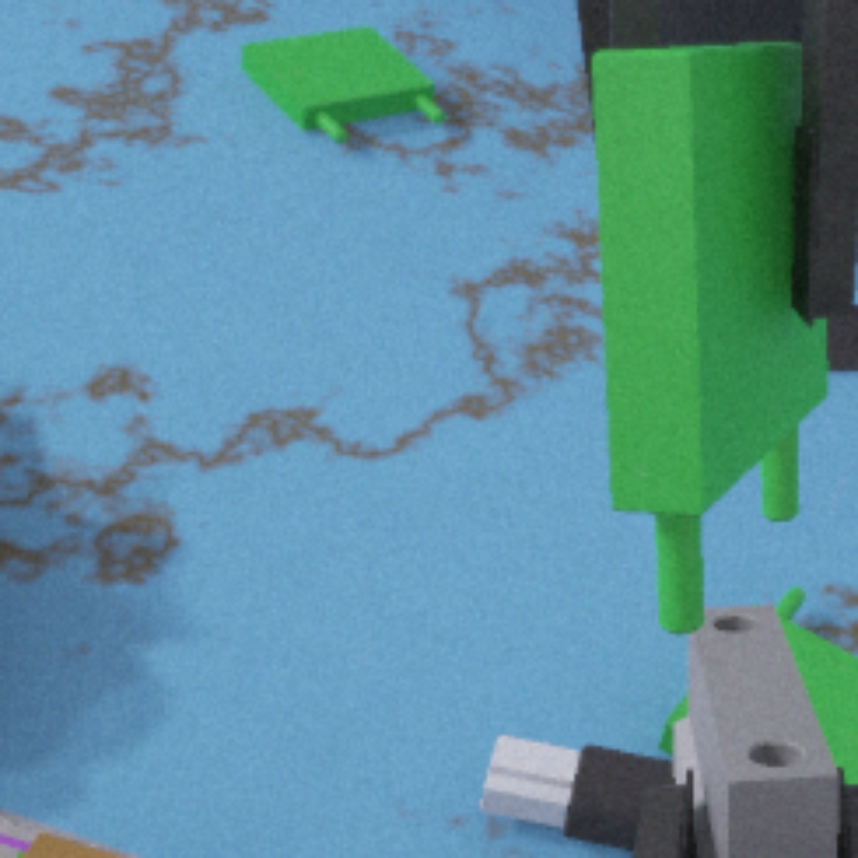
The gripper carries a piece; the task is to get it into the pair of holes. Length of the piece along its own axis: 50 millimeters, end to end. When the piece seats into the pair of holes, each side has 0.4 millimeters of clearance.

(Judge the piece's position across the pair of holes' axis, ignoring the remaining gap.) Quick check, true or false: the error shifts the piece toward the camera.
True
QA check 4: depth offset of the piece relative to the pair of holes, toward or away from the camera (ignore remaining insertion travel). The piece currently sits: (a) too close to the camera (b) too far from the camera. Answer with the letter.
a
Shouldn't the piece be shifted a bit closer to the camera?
No
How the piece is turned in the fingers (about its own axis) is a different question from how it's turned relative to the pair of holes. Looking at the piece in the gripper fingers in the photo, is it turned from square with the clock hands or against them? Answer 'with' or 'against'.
with
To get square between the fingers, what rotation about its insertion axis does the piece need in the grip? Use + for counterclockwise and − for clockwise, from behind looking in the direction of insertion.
25°
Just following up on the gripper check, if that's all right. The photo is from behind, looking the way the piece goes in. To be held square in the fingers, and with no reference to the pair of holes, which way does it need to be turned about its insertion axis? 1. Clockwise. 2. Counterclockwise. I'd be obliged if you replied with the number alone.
2
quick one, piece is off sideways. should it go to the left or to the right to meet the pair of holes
to the right
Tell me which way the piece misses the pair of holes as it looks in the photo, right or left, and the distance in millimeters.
Left, 1.8 millimeters
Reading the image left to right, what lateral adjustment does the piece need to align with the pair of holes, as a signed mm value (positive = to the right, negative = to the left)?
+1.8 mm
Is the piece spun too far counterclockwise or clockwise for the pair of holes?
Clockwise
